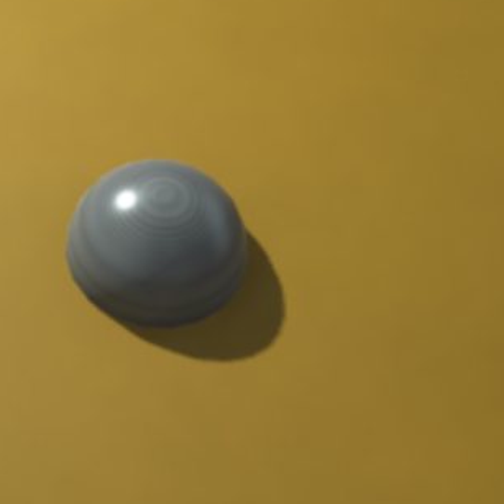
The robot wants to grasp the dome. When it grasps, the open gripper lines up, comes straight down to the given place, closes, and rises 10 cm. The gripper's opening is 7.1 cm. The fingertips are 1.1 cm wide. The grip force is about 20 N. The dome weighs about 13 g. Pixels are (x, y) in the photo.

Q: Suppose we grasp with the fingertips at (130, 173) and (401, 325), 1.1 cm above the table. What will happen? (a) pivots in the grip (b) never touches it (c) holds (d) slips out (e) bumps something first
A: e
